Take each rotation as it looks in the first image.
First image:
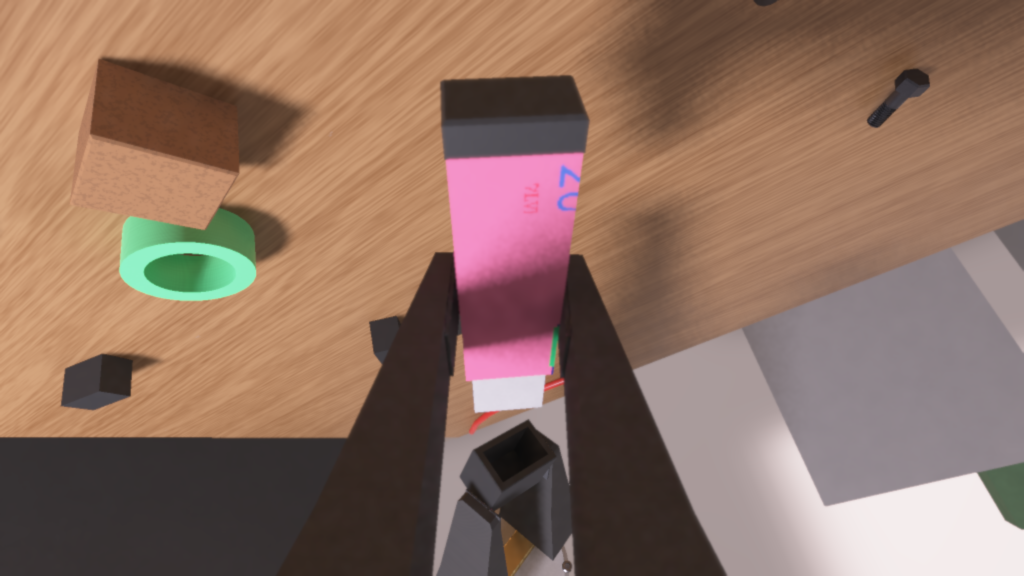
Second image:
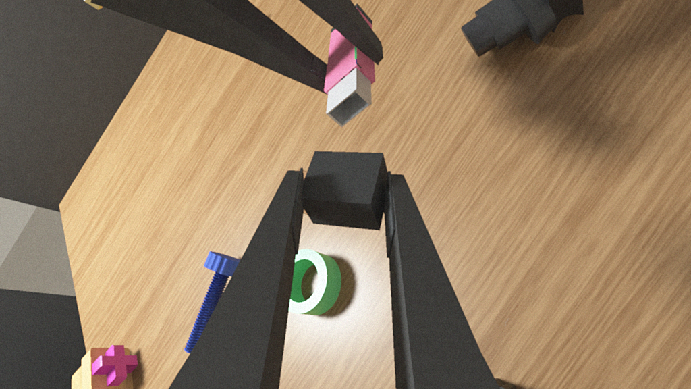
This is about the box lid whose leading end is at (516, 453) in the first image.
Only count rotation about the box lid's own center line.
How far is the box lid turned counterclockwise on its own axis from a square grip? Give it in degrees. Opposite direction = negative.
-16
